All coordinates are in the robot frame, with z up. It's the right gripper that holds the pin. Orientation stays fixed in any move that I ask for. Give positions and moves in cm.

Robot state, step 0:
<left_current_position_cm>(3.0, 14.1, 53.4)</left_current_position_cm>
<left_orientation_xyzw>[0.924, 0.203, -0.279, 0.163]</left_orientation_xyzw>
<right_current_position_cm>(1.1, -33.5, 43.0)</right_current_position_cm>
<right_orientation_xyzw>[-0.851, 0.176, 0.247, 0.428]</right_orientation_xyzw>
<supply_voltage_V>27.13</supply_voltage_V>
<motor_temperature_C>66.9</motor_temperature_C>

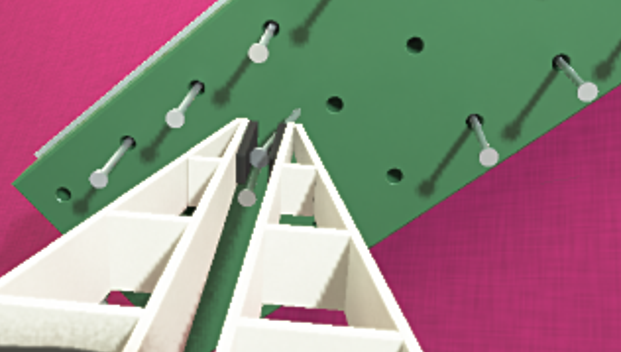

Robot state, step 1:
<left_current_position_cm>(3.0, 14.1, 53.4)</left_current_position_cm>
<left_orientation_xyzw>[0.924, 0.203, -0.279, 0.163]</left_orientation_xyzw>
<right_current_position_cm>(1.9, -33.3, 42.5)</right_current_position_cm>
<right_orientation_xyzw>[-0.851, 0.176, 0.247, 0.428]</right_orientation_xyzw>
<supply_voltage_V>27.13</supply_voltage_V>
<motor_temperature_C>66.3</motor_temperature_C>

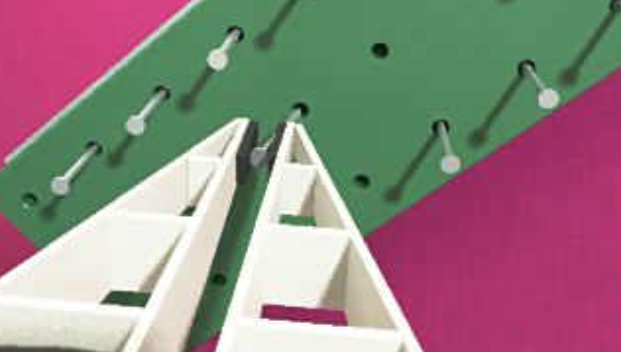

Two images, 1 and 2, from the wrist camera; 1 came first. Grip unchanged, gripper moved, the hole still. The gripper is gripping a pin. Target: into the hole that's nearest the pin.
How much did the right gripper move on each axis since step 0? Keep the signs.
(0.8, 0.2, -0.5)

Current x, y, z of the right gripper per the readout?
(1.9, -33.3, 42.5)
